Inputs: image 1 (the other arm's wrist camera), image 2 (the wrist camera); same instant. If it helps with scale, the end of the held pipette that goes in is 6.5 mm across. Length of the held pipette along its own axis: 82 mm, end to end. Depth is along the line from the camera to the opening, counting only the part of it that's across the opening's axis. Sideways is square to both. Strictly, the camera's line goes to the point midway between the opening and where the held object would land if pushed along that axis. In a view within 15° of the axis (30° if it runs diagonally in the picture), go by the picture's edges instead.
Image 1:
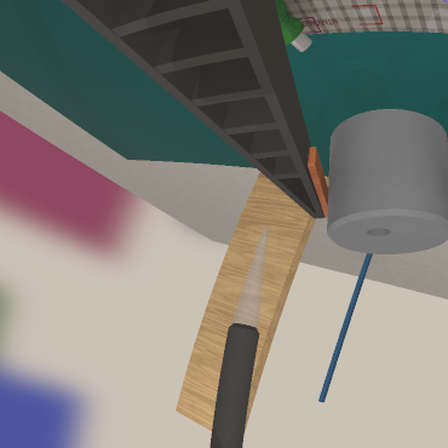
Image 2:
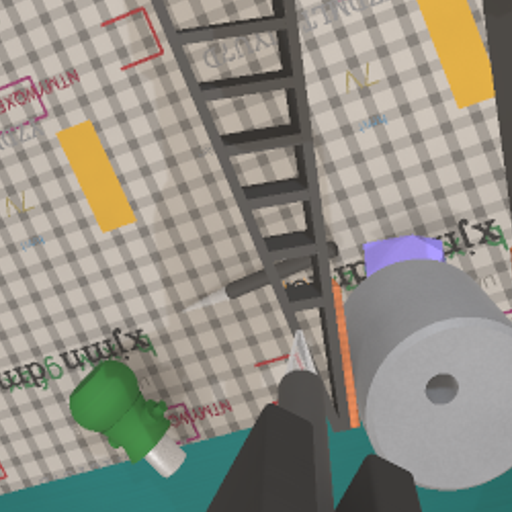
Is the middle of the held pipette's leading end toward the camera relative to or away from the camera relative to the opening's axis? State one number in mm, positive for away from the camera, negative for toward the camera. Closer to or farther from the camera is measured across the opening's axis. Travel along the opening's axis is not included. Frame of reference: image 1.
-15.9
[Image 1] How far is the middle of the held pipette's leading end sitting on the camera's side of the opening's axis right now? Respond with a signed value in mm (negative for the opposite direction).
15.9
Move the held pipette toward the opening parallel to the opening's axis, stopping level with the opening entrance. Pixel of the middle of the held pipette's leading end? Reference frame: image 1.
(267, 210)
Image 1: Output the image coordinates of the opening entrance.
(378, 232)
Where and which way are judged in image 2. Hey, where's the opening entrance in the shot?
(442, 389)
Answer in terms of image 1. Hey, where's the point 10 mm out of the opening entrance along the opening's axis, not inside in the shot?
(379, 264)
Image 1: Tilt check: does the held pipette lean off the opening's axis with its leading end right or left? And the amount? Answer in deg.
right, 9°
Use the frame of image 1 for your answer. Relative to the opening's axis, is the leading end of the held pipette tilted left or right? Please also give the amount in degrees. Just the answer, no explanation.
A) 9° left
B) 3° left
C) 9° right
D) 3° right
C
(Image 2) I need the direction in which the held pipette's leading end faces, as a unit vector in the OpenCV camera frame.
[0.02, -0.15, 0.99]
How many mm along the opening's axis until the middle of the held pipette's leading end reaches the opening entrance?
5.1 mm
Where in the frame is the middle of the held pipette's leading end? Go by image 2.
(299, 332)
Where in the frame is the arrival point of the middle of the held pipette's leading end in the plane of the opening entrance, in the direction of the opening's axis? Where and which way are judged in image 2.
(294, 321)
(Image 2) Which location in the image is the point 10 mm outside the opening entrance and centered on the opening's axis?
(457, 414)
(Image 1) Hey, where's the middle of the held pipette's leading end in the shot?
(266, 228)
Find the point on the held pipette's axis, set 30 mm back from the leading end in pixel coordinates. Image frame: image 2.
(301, 401)
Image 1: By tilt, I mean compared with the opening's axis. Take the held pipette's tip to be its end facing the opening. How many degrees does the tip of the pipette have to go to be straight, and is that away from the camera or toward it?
4°, toward the camera
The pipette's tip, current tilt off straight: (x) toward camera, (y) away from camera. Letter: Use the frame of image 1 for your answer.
y
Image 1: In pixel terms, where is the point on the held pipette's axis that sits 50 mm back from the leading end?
(228, 429)
